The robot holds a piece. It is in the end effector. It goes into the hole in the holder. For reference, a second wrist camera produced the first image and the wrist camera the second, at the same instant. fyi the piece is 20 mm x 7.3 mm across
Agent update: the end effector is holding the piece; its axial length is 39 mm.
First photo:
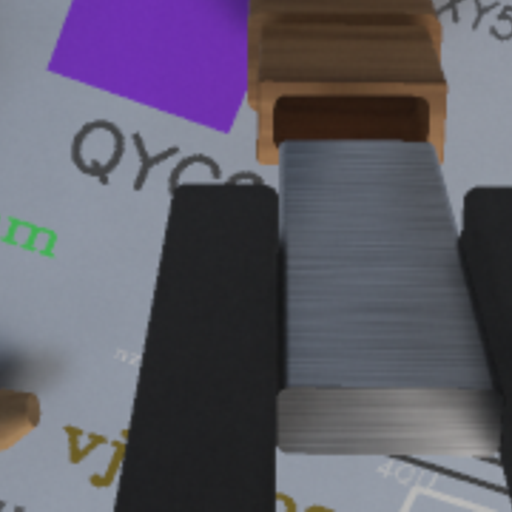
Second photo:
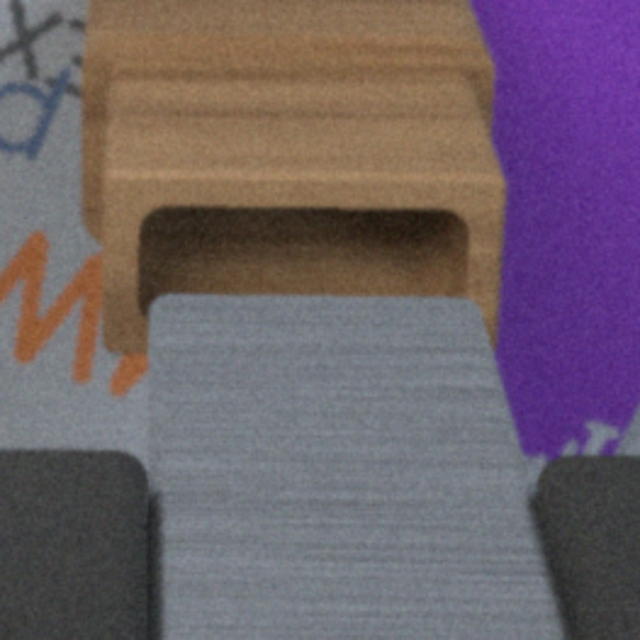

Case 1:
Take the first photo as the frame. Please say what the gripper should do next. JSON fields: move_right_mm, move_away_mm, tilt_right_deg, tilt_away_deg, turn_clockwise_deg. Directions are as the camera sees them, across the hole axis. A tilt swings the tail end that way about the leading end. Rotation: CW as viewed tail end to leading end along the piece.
{"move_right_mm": 0.0, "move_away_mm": -0.2, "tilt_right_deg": 0, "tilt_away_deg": 0, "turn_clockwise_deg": 0}
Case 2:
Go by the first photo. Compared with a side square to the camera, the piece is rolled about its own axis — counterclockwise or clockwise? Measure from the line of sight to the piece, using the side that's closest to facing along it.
Clockwise
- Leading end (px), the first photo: (356, 166)
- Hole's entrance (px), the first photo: (351, 124)
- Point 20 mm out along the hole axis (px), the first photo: (363, 215)
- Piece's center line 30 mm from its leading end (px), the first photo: (379, 344)
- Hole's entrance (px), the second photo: (302, 268)
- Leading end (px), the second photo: (313, 349)
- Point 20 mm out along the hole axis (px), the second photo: (328, 457)
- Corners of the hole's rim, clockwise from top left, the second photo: (138, 205), (471, 208), (464, 330), (137, 326)
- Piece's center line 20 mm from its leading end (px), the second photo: (344, 571)
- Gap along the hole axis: 10 mm
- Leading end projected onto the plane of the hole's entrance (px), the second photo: (302, 265)
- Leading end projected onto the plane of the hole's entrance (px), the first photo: (351, 125)
